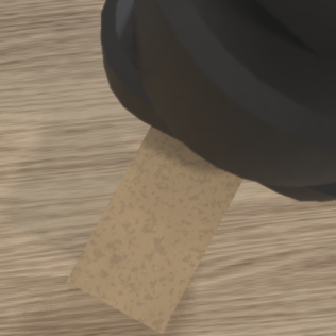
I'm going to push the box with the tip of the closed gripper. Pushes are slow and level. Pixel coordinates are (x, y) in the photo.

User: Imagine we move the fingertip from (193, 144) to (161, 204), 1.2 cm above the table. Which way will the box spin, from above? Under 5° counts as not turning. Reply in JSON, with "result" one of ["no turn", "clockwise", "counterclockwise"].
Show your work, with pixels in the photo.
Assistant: In the photo, it goes mostly down.
The center of mass is at (149, 227).
The push's line passes through the center of mass.
Pushing down, through the center of mass, slides it with almost no turn.
Answer: {"result": "no turn"}
